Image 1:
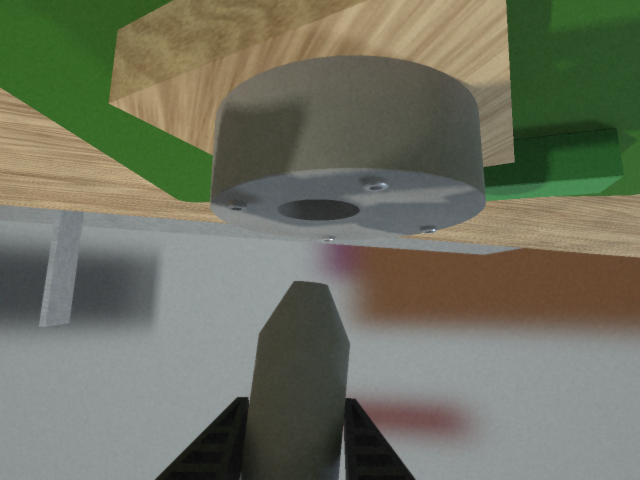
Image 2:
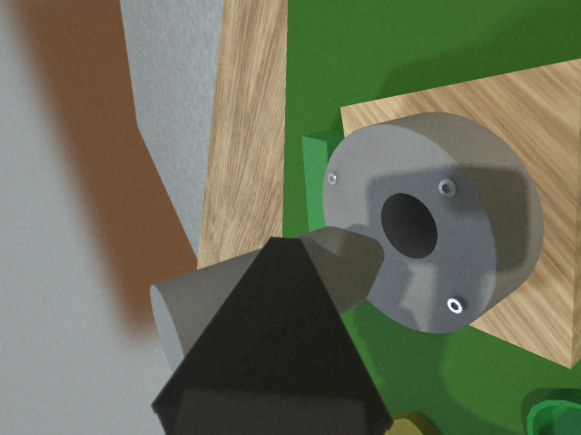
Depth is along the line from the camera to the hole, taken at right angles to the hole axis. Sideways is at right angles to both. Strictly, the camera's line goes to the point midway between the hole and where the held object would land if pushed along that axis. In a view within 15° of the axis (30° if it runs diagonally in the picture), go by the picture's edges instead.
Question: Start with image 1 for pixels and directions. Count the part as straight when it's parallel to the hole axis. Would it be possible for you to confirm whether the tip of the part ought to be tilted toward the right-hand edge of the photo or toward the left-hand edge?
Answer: It ought to be tilted toward the left-hand edge.
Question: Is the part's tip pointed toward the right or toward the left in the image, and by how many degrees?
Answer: Toward the right, 6°
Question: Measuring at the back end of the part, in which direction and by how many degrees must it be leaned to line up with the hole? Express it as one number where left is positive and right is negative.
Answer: -6°
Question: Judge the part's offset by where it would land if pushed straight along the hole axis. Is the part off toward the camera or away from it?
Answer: toward
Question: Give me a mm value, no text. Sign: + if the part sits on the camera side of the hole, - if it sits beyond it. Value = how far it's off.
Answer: 5.0
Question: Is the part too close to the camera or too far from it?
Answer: Too close
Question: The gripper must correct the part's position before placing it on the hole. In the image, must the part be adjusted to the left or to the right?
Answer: To the right
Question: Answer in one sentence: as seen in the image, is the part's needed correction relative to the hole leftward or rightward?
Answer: Its needed correction is rightward.
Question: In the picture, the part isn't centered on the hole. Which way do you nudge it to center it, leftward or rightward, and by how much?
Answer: Rightward, 2.3 mm
